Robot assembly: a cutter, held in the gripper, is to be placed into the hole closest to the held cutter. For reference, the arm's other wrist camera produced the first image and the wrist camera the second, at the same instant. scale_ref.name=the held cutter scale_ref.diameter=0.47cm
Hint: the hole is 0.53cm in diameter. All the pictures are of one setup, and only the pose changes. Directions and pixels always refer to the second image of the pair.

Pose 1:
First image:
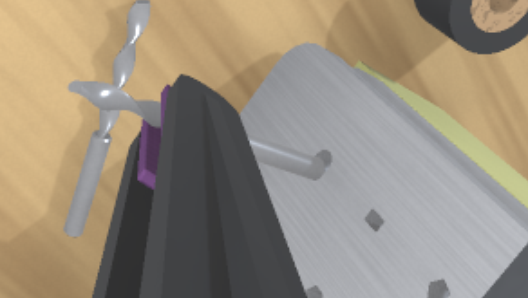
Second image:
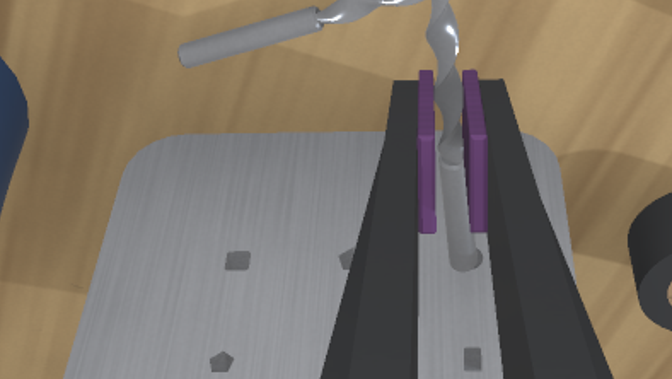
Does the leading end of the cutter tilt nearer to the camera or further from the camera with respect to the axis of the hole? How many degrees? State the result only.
further, 4°
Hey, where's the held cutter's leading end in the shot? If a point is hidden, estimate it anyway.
(463, 262)
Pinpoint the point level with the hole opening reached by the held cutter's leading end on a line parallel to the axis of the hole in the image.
(463, 273)
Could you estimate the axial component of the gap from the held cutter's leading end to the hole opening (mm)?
3.2 mm

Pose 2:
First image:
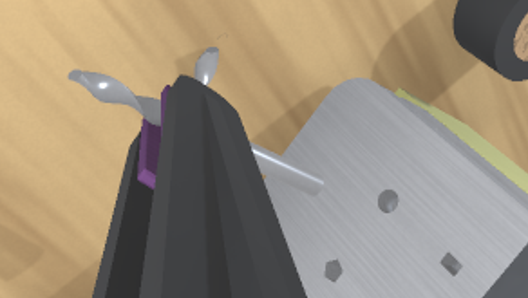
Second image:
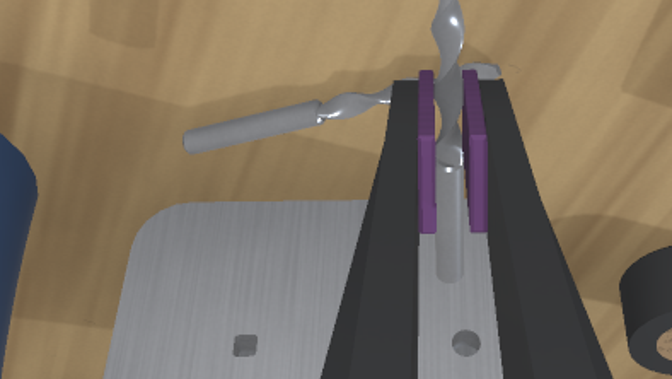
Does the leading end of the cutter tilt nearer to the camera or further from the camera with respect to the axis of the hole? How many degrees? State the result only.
nearer, 7°
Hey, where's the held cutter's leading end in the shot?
(449, 274)
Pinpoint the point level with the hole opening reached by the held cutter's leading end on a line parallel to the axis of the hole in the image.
(449, 339)
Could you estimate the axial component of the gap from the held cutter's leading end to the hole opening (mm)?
22.0 mm
